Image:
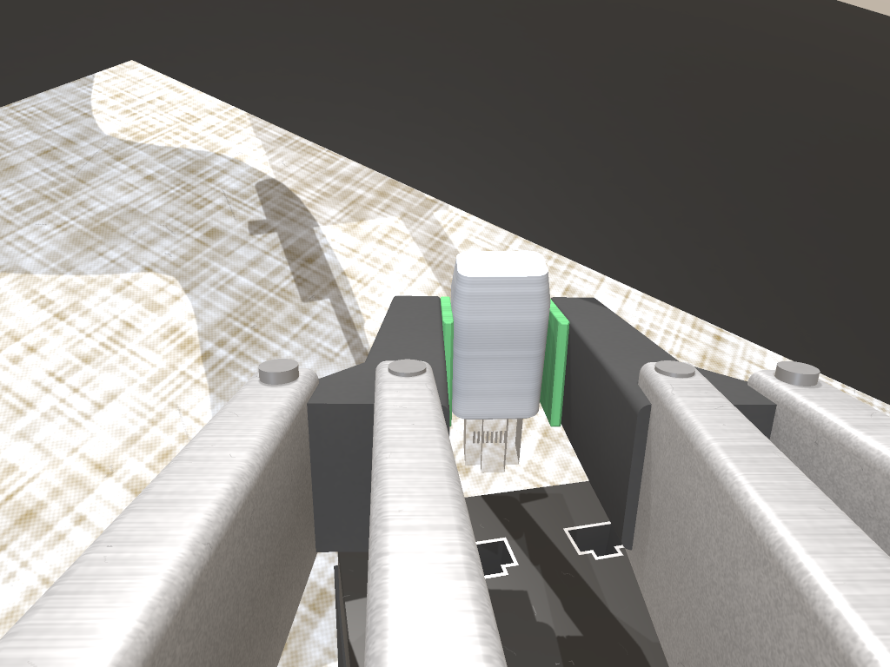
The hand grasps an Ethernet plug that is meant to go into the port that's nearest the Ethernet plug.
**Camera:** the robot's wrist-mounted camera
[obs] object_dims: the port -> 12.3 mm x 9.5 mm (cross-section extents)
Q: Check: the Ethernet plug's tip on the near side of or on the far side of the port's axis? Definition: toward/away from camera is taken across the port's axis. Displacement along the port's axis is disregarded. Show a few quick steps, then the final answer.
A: Tip at (490,454), port at (484,555)
Gap along the axis ≈ 27.6 mm
Pushed straight in, it lands at (481,549)
Its miss has a component of 5.8 px to the far side
Scale that way ≈ 3.15 px/mm
Offset = 5.8 / 3.15 = 1.8 mm
=> far side
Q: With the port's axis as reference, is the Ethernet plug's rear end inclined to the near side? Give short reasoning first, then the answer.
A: Tip at (490,454)
30 mm back along its center line: (496,340)
If it were straight, that would be at (502,331)
The difference has a component of 8.7 px to the near side
At about 2.12 px/mm, that's 8.7 / 2.12 = 4.1 mm
Its rear end leans asin(4.1 / 30) = 8° that way, so its tip points to the far side
=> yes
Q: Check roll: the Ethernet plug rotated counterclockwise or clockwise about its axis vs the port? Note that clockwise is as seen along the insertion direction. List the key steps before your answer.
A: Across its tip, its midline runs from (464,455) to (516,454)
Matched to the port, that would run from (465,459) to (515,450)
So it's rolled about 13° clockwise
=> clockwise
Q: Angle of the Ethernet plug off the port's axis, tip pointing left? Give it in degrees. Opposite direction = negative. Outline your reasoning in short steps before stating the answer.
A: Tip at (490,454)
30 mm back along its center line: (496,340)
If it were straight, that would be at (502,331)
The difference has a component of 4.6 px left
At about 5.13 px/mm, that's 4.6 / 5.13 = 0.9 mm
Its rear end leans asin(0.9 / 30) = 2° that way, so its tip points right
=> -2
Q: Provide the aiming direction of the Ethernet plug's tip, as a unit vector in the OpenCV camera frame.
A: [0.00, 0.85, 0.53]
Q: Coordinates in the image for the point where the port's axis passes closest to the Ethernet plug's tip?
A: (493,460)
